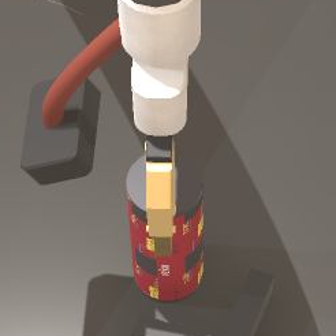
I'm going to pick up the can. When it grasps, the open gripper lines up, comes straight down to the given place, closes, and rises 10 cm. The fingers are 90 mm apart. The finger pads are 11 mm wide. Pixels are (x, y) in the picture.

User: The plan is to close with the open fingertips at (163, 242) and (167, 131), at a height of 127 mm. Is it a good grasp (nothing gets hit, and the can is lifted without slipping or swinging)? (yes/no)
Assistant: yes
